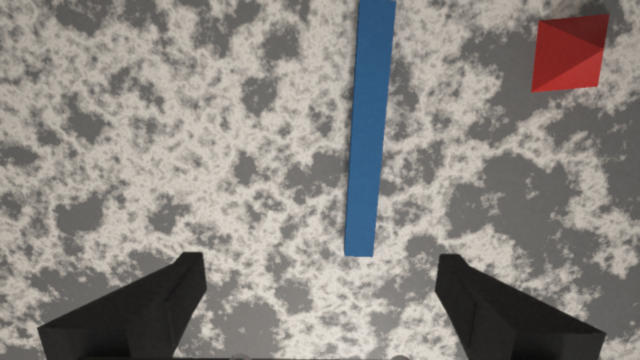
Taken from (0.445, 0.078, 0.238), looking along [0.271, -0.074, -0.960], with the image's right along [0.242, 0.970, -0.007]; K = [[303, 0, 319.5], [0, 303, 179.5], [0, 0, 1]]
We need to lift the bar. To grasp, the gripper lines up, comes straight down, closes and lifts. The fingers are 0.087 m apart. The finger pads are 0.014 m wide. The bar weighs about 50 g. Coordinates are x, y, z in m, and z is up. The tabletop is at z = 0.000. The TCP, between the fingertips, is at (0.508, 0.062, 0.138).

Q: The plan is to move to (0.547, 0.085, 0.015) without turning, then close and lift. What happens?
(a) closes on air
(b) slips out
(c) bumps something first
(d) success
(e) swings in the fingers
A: a

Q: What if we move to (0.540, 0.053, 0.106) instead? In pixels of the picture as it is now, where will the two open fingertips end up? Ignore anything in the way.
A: (233, 293) and (405, 295)

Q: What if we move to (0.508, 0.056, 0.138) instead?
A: (191, 274) and (420, 276)

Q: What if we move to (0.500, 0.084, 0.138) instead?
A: (255, 240) and (494, 242)

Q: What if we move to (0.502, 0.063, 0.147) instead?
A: (192, 271) and (447, 273)

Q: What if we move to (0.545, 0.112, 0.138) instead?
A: (355, 324) and (574, 326)

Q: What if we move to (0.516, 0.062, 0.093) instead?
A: (242, 235) and (407, 237)

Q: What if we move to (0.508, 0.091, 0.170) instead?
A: (263, 316) and (587, 319)
